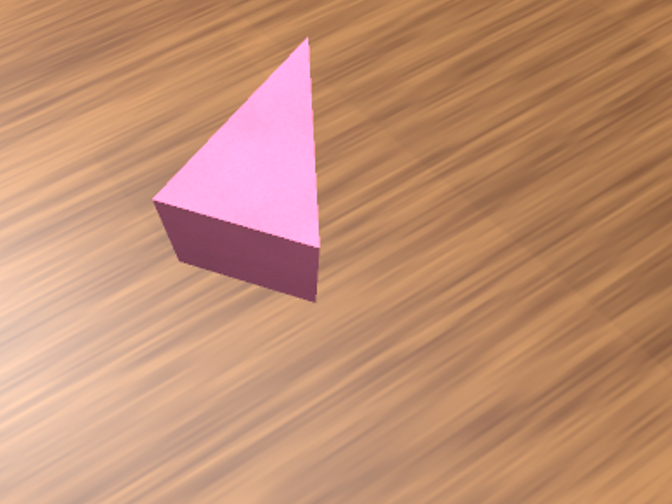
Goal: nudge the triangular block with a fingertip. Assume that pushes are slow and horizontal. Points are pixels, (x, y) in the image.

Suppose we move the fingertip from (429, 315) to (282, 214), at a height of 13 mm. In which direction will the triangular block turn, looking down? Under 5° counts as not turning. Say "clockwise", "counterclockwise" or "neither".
clockwise
